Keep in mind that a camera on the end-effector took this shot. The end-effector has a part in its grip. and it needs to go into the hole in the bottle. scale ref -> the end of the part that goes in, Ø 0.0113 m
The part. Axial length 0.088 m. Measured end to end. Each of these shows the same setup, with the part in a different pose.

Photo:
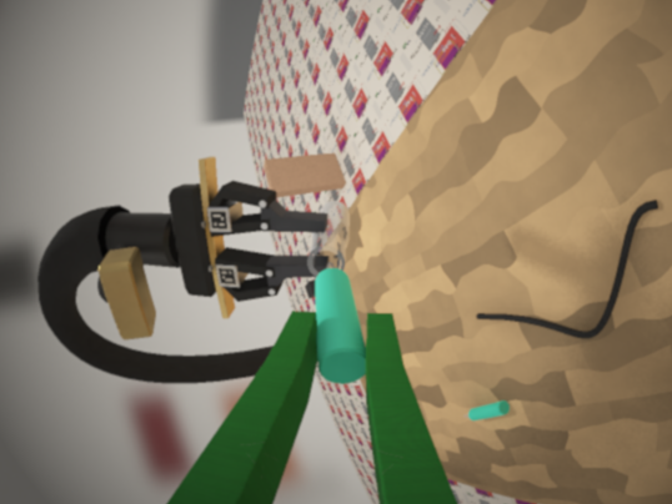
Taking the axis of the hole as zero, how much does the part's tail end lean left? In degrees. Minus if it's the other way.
-6

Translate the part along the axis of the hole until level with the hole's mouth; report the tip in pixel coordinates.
[330, 260]

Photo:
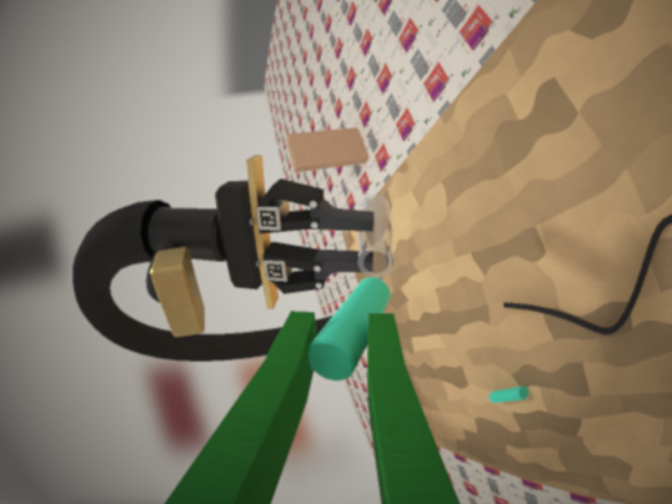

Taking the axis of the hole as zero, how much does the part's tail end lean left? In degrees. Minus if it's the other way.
13

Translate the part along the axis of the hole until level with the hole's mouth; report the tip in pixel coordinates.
[382, 262]

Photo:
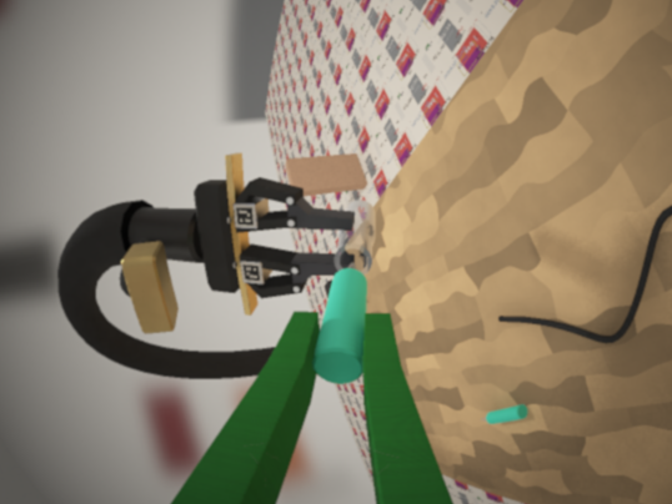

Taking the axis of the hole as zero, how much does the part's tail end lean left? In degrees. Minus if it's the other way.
0

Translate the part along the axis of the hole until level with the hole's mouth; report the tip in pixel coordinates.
[353, 261]

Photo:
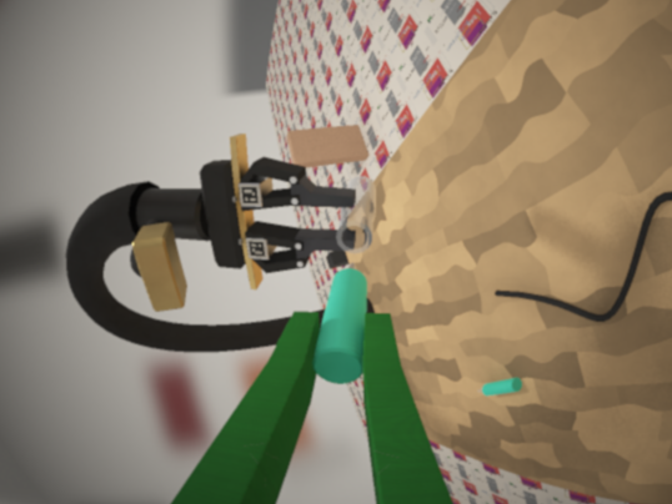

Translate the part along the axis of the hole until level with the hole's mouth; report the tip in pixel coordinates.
[354, 249]

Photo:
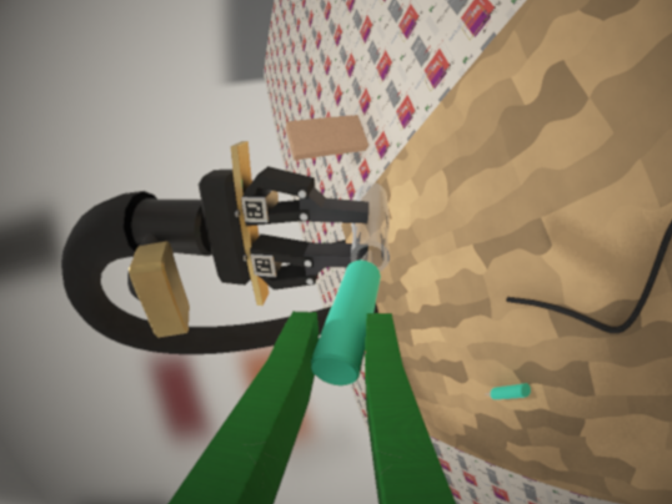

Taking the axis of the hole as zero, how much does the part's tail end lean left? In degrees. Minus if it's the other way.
8

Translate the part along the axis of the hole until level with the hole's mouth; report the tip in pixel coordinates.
[370, 251]

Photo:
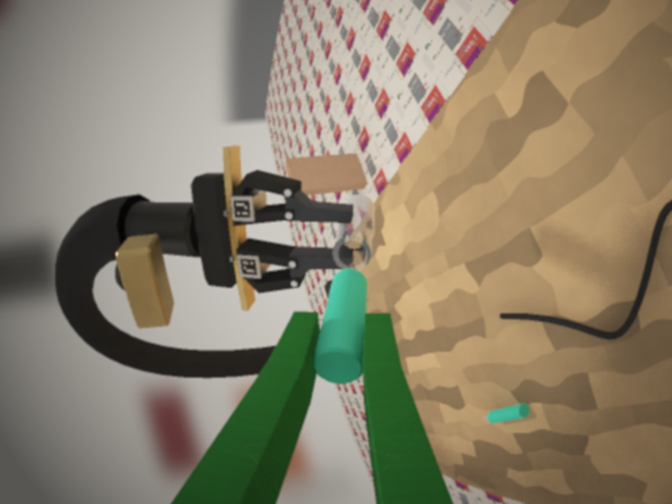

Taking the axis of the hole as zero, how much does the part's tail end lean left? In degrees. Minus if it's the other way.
0

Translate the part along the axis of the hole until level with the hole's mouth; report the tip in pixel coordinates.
[352, 262]

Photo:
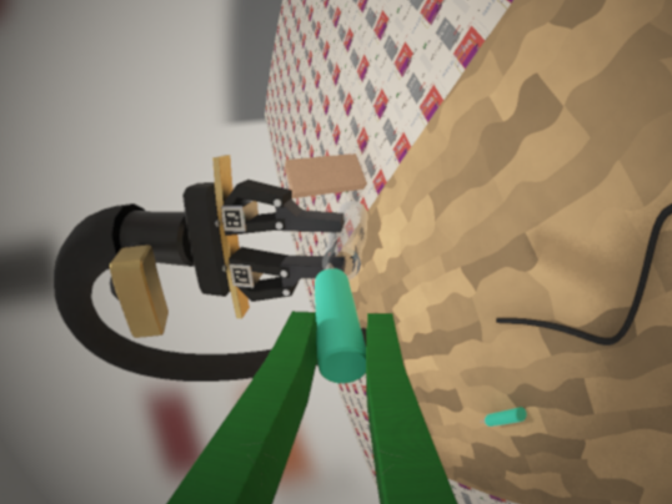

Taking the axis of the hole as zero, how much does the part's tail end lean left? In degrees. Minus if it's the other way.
-10

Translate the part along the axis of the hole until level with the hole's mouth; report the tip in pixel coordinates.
[329, 264]

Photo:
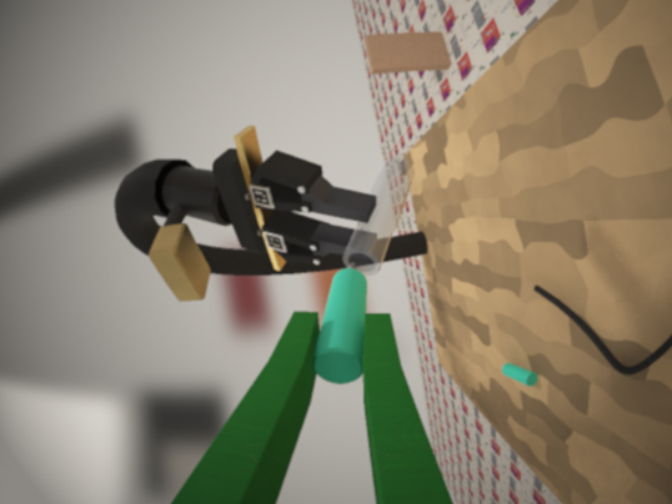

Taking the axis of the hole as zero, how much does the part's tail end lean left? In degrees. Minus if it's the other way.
-7

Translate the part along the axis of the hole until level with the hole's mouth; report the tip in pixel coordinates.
[353, 263]
